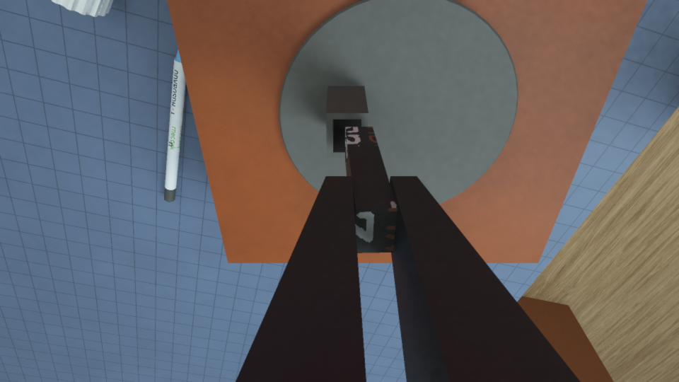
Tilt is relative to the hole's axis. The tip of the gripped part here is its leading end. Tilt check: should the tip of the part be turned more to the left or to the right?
right
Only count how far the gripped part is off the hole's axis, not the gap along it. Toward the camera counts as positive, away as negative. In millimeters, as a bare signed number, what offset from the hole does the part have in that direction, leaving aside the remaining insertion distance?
-1.0
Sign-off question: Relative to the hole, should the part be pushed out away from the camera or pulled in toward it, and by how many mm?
In toward the camera, 1.0 mm
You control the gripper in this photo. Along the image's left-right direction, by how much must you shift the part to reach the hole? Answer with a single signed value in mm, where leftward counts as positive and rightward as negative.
+4.5 mm
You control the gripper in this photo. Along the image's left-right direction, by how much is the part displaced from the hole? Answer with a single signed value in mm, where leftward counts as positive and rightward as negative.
-4.5 mm
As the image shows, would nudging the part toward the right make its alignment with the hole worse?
Yes
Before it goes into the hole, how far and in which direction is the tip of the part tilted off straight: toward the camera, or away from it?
6° away from the camera
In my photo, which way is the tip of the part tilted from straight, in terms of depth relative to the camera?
Away from the camera
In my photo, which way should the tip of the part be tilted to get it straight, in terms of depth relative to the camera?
Toward the camera
